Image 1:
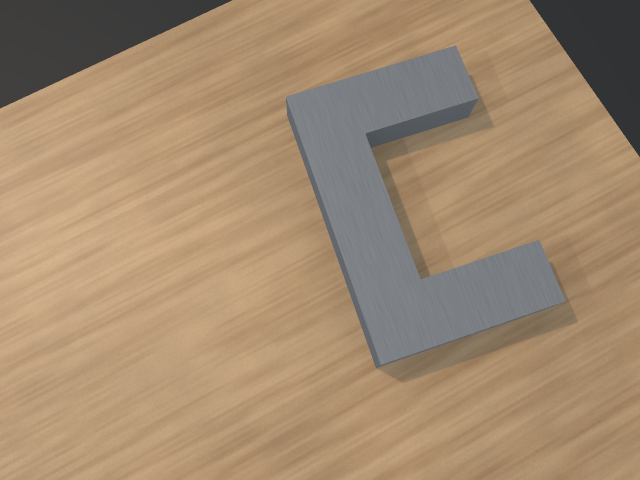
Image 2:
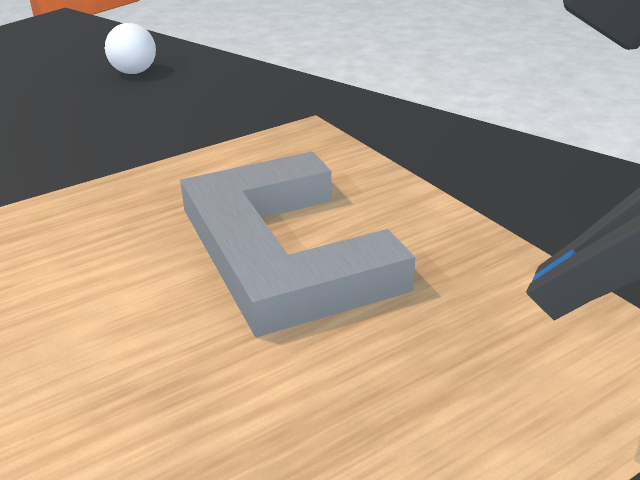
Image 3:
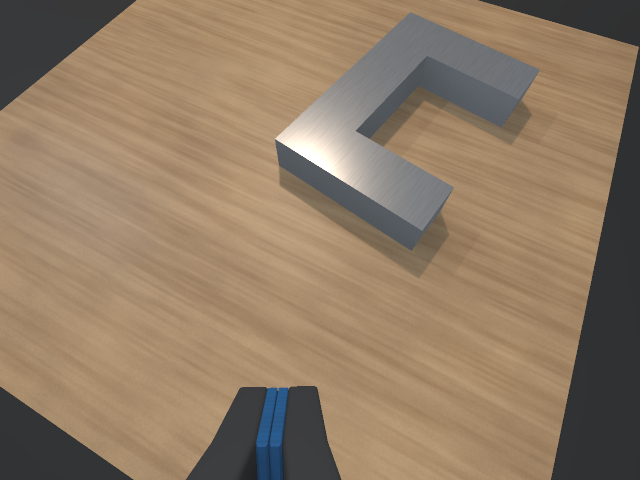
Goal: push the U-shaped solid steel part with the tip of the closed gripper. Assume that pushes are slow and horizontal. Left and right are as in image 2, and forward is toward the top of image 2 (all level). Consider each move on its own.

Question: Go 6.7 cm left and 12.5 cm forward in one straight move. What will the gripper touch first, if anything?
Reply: Nothing

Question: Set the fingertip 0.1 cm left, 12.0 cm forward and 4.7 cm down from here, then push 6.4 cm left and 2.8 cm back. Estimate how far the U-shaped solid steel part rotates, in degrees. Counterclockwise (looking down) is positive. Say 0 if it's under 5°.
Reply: -16

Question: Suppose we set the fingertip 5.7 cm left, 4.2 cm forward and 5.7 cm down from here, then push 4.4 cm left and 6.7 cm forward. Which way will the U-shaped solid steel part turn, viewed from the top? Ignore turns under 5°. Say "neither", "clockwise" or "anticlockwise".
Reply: neither

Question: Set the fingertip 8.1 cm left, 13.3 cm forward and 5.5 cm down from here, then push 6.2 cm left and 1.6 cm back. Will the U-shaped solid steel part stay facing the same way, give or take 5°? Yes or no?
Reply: Yes

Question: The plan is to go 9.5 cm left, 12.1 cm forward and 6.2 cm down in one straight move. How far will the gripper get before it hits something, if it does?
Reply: About 10.2 cm

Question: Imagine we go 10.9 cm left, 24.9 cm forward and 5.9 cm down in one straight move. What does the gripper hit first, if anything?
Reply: The U-shaped solid steel part
